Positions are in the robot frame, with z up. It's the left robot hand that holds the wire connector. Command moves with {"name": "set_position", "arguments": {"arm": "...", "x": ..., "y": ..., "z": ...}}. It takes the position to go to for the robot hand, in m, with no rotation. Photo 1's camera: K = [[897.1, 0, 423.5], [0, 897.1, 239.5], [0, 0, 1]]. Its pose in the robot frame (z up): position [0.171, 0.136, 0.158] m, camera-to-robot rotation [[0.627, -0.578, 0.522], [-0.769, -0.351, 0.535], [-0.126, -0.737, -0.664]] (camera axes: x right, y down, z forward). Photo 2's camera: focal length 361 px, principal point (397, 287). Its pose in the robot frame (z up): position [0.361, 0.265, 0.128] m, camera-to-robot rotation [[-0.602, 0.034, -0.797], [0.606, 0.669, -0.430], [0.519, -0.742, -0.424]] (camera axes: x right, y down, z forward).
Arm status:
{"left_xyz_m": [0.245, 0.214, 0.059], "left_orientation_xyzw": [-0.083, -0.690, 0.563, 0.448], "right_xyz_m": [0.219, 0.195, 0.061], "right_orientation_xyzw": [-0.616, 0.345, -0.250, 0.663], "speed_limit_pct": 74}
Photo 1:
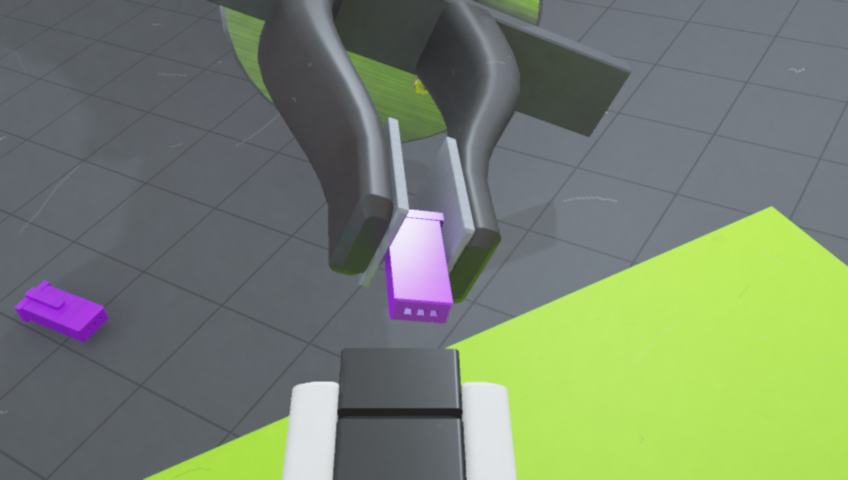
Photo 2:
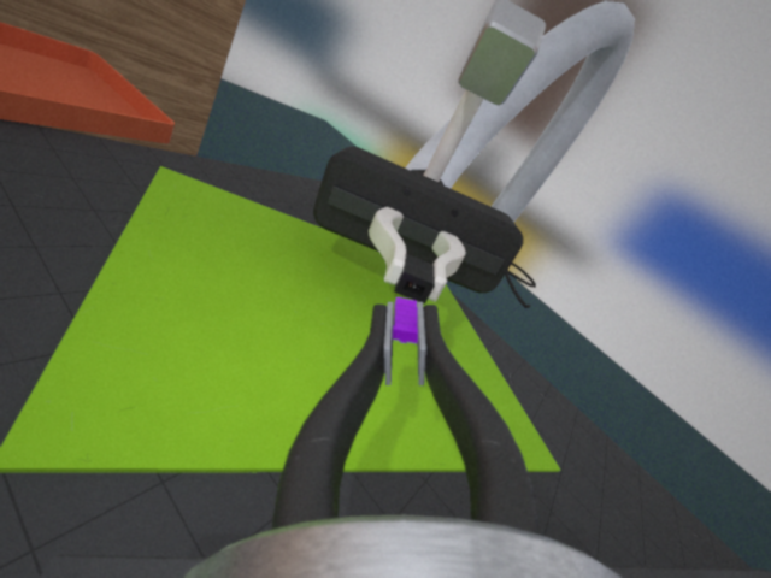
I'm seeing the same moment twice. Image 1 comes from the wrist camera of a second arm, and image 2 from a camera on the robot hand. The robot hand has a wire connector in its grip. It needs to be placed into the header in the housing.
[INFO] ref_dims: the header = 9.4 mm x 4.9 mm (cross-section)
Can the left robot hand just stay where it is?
{"name": "set_position", "arguments": {"arm": "left", "x": 0.245, "y": 0.214, "z": 0.059}}
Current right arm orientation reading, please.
[-0.616, 0.345, -0.250, 0.663]
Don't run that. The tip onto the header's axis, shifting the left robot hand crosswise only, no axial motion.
{"name": "set_position", "arguments": {"arm": "left", "x": 0.243, "y": 0.216, "z": 0.061}}
